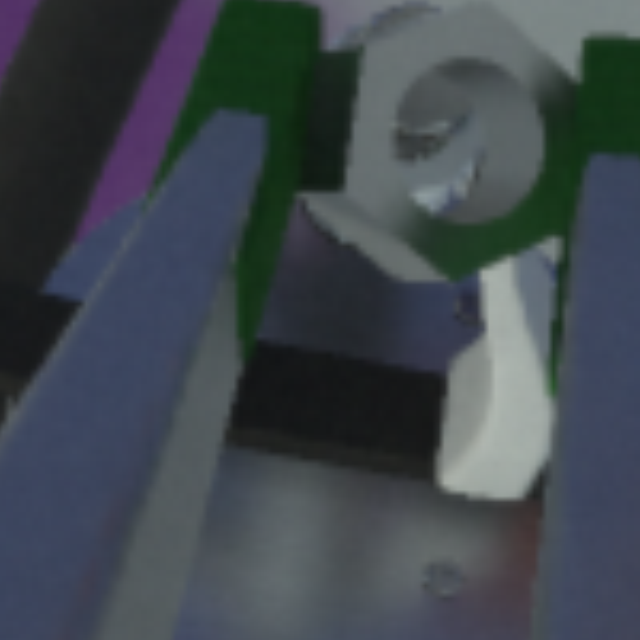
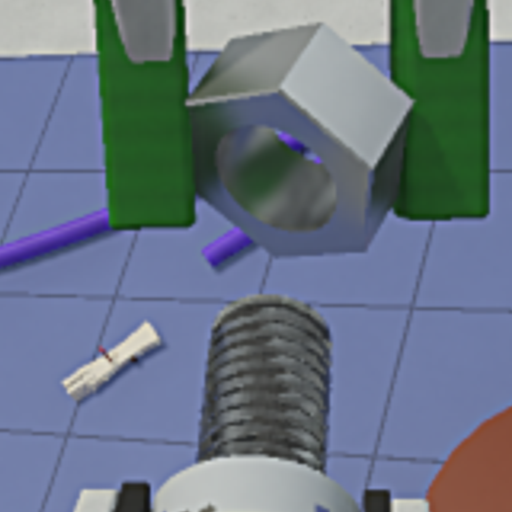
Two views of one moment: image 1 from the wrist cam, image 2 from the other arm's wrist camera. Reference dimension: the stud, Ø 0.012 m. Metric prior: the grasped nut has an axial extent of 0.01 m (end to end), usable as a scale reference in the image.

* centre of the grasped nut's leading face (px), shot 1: (412, 144)
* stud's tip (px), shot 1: (419, 66)
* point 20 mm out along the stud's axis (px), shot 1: (438, 22)
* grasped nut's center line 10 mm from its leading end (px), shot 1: (468, 140)
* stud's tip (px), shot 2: (271, 333)
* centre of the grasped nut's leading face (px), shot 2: (276, 180)
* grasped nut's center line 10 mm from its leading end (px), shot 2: (318, 115)
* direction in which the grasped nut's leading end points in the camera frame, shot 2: [-0.39, 0.78, -0.50]
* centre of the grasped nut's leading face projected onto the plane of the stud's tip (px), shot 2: (268, 269)
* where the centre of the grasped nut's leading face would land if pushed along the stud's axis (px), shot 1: (402, 162)
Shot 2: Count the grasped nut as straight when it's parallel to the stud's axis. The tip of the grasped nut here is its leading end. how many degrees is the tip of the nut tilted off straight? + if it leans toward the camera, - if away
-3°
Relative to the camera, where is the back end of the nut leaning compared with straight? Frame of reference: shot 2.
Toward the camera
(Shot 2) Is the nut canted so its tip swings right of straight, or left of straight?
Left
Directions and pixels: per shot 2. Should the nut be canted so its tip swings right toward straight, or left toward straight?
Right
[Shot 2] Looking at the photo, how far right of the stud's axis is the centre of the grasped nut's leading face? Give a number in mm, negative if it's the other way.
-1
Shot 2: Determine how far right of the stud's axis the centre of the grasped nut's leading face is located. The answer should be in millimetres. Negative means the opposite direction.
-1
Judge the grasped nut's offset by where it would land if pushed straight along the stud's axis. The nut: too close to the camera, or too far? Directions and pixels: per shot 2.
Too close
